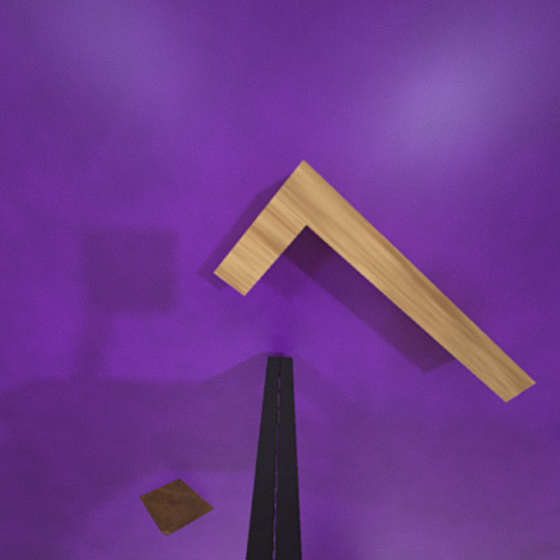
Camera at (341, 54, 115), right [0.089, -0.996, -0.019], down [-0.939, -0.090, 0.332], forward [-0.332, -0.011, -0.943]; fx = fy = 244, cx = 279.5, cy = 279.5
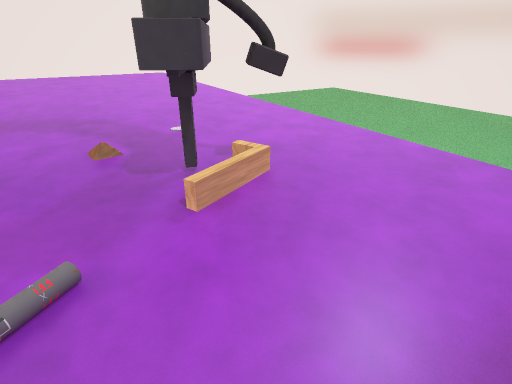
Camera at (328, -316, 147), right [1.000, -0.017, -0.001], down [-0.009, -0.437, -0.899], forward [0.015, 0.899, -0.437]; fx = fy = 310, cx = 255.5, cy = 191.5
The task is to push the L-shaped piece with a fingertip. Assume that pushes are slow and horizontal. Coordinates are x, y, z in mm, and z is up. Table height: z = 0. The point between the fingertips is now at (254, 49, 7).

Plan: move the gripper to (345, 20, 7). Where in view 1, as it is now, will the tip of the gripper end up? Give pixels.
(368, 192)

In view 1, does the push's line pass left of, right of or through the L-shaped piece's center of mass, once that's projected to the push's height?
Left of it

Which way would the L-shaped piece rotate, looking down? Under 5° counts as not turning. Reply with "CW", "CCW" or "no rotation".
CW

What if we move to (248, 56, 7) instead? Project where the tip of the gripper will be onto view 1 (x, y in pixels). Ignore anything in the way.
(265, 374)

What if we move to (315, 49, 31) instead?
(293, 272)
